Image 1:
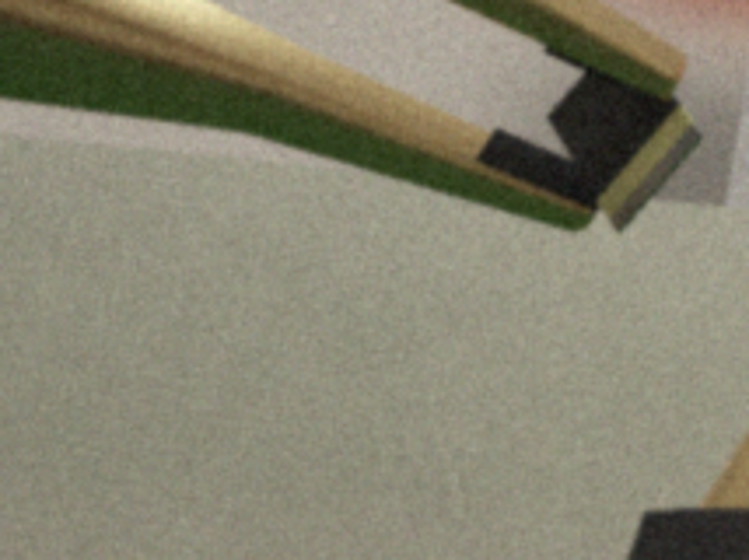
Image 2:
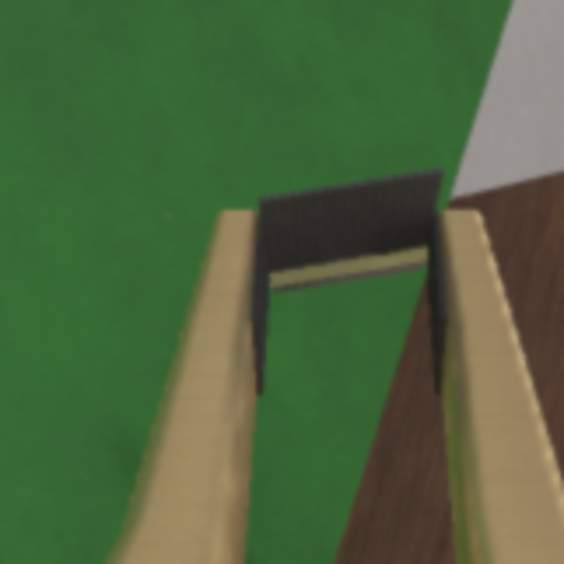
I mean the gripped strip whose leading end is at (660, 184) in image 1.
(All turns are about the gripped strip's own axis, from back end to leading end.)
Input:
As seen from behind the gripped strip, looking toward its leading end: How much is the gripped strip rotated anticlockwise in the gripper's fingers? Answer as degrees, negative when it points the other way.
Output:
+10
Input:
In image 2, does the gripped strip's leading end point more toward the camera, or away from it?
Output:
away
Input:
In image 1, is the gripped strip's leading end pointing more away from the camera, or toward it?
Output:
toward
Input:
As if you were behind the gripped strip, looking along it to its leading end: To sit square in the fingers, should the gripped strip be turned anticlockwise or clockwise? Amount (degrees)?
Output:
clockwise, 10 degrees
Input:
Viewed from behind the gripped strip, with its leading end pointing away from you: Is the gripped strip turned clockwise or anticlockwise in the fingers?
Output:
anticlockwise
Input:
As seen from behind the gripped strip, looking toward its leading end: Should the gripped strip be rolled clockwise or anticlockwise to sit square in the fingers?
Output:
clockwise
